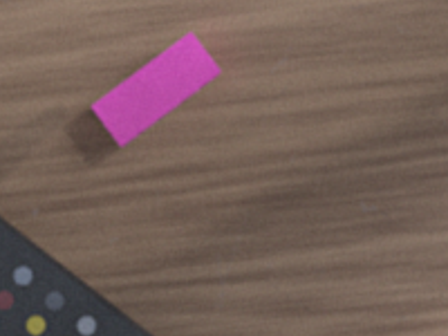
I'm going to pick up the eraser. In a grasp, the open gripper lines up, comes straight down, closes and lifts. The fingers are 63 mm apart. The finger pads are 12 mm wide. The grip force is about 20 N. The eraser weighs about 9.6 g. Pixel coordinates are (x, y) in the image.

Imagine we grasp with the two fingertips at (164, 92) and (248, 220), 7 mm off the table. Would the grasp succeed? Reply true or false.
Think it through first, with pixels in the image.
Way in: a finger hits the eraser at (154, 98).
Answer: false
